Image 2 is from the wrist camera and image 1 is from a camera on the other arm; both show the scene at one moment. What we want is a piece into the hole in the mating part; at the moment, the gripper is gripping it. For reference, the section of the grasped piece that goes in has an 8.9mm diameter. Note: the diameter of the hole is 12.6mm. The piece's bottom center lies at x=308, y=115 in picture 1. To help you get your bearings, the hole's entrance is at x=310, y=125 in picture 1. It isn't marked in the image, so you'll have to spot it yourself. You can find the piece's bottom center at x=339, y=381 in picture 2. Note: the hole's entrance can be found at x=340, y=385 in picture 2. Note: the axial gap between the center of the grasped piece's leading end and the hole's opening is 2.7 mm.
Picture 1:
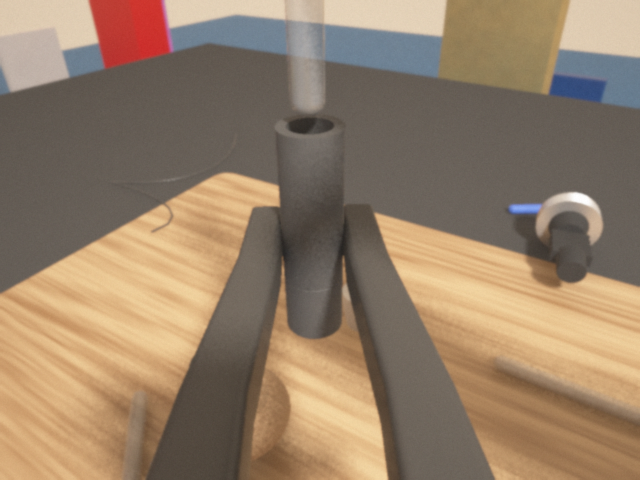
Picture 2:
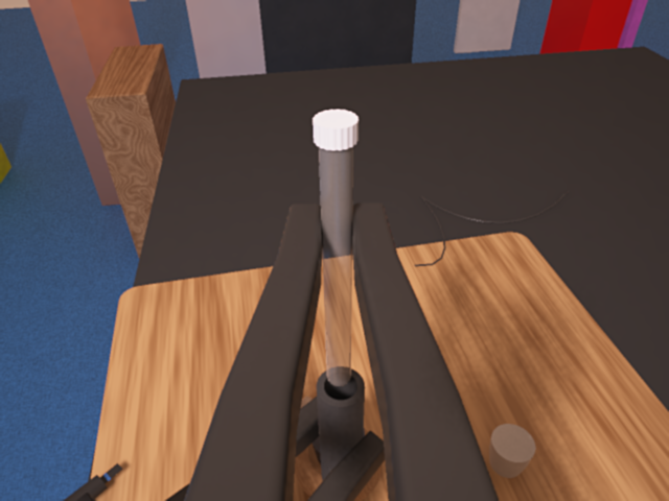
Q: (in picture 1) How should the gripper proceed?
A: It's lined up and straight, so guide it straight in.
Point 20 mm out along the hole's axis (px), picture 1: x=308, y=43
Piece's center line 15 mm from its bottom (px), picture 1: x=305, y=53
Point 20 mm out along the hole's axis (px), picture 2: x=340, y=351
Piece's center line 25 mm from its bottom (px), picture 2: x=338, y=335
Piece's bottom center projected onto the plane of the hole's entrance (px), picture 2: x=339, y=385
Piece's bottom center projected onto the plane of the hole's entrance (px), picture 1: x=308, y=126
